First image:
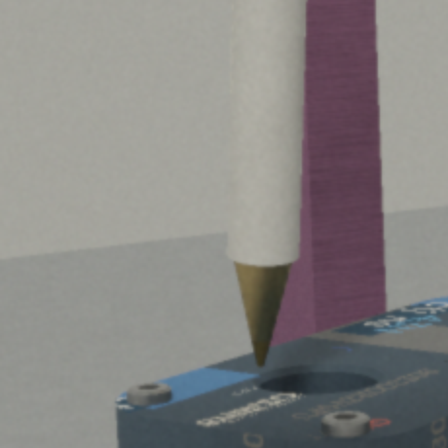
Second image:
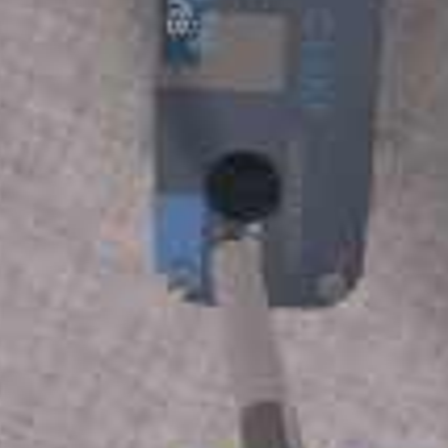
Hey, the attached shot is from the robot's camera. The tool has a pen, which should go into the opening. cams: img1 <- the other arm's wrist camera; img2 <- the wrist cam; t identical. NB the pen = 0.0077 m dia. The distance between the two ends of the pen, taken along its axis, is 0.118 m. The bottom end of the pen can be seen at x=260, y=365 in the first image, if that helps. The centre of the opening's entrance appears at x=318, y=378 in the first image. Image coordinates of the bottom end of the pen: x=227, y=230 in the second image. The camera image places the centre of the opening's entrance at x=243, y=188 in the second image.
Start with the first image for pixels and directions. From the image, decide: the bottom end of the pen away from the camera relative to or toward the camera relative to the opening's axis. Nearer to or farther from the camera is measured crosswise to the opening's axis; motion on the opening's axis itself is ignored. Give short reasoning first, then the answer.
The first image: leading end at x=260, y=365, opening at x=318, y=378
The second image: leading end at x=227, y=230, opening at x=243, y=188
Let g be the gap along the axis, d the offset away from the first image's camera, and s the offset to the right in the first image
s ≈ -6.3 mm
In the first image it looks 1.6 mm out along the axis: 0.97 g + 0.22 d = 1.6
In the second image it looks 7.6 mm out along the axis: 0.32 g - 0.69 d - 0.65 s = 7.6
Solving: g = 2.5 mm, d = -3.9 mm
Final answer: toward
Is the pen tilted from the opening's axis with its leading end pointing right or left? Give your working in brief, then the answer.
Leading end at x=260, y=365
30 mm back along its center line: x=266, y=94
If it were straight, that would be at x=248, y=89
The difference has a component of 18.7 px right
At about 9.48 px/mm, that's 18.7 / 9.48 = 2.0 mm
Its tail end leans asin(2.0 / 30) = 4° that way, so its leading end points left
Final answer: left
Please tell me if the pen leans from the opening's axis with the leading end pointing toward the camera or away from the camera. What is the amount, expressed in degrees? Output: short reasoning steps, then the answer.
If it were straight, the pen would be seen about 78° from end-on
It's seen about 70° from end-on
Its tail end leans 78 - 70 = 8° toward the camera, so its leading end points away from the camera
Final answer: away, 8°
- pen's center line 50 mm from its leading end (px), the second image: x=257, y=373
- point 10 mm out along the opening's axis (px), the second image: x=240, y=207
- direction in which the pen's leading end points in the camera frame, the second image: [-0.13, -0.40, 0.91]
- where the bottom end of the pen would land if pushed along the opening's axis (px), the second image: x=227, y=225
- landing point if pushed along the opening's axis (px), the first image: x=261, y=389
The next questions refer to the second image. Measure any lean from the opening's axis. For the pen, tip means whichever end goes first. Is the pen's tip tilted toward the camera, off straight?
Yes.
